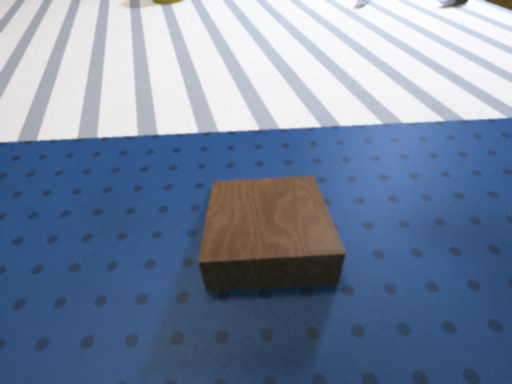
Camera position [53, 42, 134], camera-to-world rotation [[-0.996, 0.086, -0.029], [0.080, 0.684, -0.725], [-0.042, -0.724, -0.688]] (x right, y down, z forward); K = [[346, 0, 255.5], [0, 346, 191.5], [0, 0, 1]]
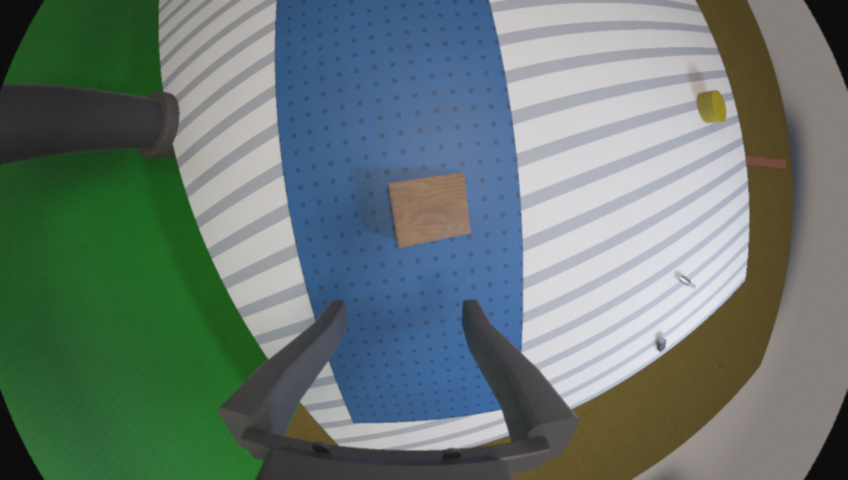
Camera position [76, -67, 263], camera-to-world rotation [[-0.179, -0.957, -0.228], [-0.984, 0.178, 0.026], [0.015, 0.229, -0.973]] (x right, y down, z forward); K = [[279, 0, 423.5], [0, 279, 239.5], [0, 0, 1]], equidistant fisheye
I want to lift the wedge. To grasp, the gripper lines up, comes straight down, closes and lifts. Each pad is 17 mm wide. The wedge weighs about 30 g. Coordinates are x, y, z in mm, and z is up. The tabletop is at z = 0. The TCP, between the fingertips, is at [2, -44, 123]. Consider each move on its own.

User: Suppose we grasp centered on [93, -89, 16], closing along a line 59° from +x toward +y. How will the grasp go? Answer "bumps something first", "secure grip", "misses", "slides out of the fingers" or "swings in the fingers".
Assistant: misses

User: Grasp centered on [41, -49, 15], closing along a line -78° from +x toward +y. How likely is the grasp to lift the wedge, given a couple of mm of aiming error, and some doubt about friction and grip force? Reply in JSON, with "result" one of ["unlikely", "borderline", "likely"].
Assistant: {"result": "unlikely"}

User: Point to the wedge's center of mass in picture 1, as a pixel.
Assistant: [268, 230]
